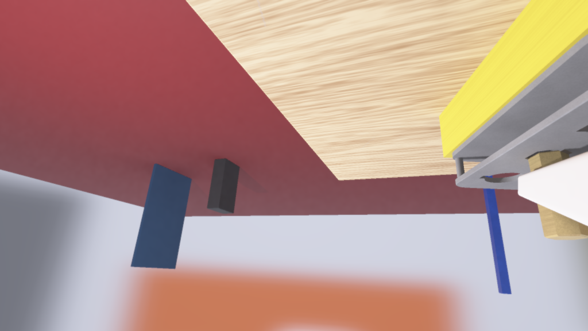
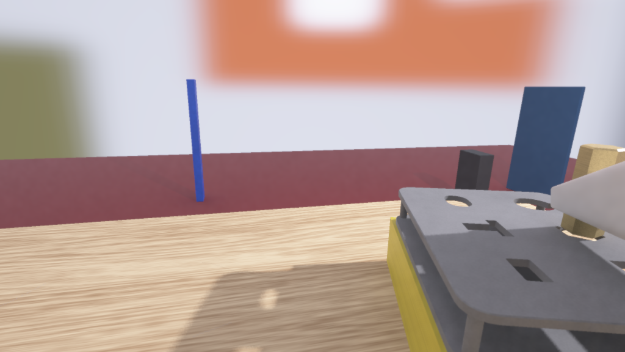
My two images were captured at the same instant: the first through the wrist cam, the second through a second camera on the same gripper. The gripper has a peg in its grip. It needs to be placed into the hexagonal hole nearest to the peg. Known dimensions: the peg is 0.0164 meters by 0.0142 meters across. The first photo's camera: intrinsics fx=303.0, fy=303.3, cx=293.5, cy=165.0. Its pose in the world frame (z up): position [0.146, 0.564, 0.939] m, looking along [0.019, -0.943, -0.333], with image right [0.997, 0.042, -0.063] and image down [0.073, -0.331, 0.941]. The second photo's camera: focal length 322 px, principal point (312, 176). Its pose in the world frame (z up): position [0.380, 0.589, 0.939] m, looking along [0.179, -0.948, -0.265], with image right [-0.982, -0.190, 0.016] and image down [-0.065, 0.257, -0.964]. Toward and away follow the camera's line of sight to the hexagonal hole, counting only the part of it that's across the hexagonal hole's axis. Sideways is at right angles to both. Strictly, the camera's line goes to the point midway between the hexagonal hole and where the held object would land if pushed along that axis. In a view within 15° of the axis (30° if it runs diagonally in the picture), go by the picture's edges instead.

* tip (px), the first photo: (547, 155)
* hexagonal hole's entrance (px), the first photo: (547, 155)
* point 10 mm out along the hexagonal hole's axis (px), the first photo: (552, 174)
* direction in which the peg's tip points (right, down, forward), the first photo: [0.07, -0.94, 0.34]
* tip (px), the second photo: (581, 231)
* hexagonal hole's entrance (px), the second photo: (579, 231)
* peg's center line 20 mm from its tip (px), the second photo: (591, 192)
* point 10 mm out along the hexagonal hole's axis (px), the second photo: (584, 212)
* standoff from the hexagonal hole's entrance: 0.2 mm
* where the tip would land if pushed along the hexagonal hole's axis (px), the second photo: (581, 232)
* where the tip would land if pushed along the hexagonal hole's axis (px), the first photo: (547, 155)
